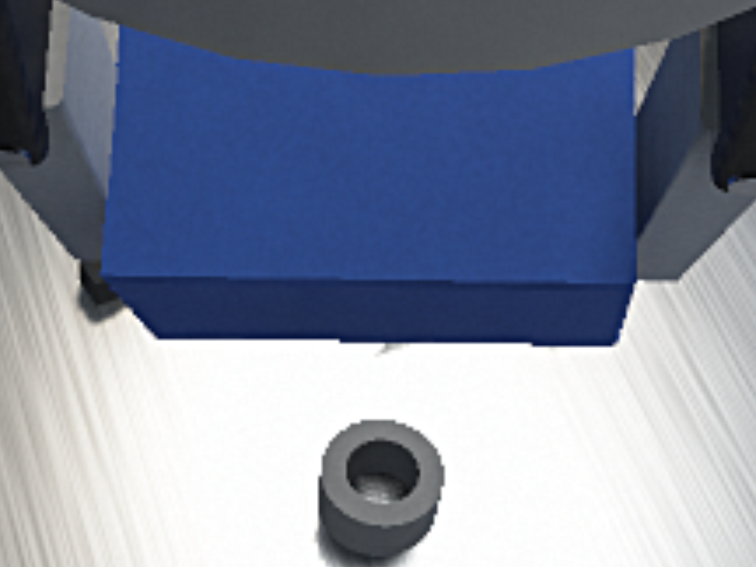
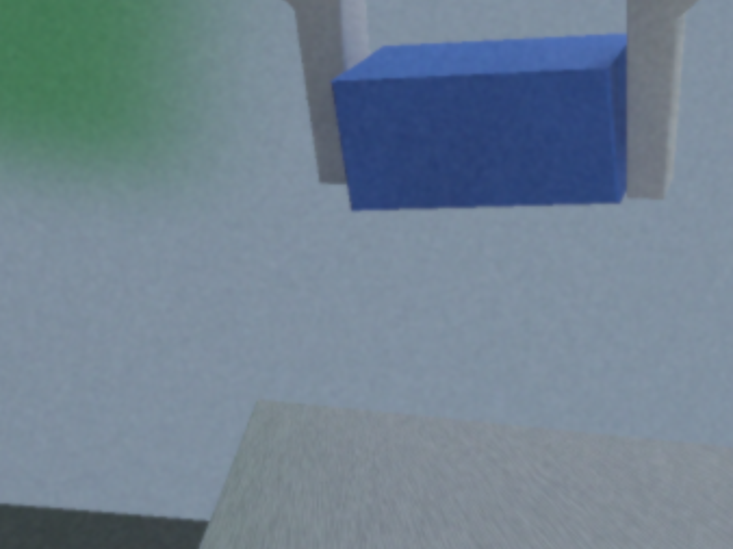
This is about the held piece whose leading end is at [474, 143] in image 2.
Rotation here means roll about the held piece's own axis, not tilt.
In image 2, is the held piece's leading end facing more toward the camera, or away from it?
toward
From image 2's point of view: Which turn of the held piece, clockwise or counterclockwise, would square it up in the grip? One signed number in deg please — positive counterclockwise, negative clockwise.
-5
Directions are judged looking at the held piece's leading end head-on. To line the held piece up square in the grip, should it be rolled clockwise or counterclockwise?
clockwise
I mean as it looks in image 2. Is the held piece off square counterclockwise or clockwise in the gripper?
counterclockwise
